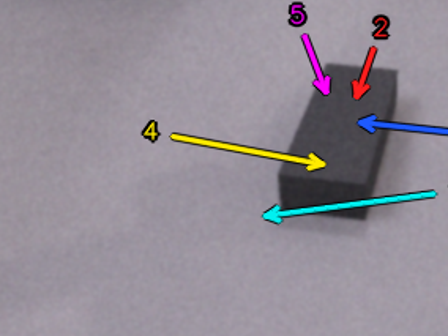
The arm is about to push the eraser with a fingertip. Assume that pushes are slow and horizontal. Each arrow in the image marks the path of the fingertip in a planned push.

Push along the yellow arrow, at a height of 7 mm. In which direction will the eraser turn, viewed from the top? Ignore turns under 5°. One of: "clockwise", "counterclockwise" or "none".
counterclockwise

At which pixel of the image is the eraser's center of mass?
(344, 134)

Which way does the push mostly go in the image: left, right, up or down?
right

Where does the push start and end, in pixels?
From (173, 136) to (322, 164)
